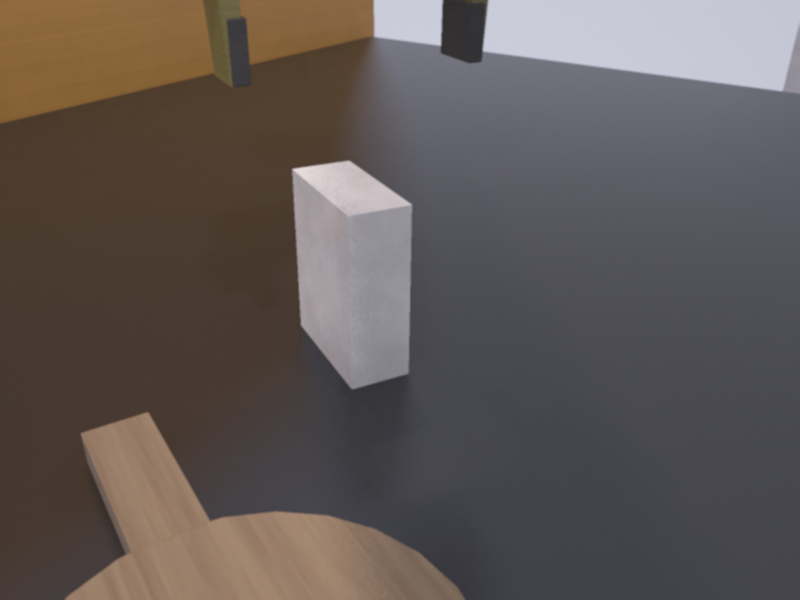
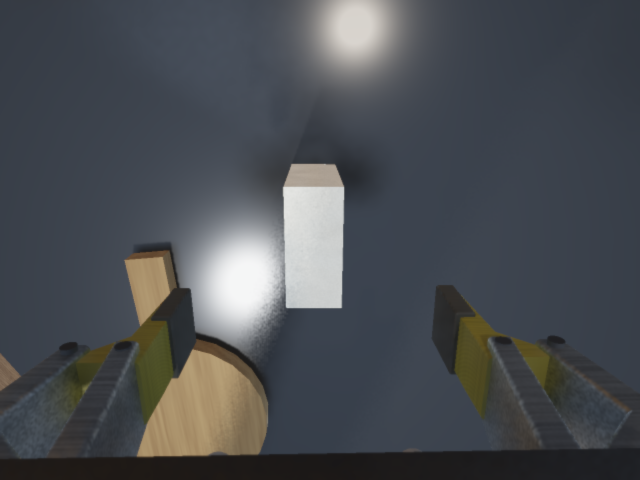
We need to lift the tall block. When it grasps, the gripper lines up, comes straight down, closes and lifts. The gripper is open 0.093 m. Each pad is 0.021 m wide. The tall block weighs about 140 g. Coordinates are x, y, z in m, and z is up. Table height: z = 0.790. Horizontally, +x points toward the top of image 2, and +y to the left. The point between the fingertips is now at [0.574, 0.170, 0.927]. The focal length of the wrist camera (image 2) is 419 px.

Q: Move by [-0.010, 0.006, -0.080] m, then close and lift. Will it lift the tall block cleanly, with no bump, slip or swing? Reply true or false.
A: true

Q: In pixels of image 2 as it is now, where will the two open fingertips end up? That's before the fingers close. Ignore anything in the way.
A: [222, 265] and [383, 263]

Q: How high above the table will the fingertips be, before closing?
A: 0.057 m
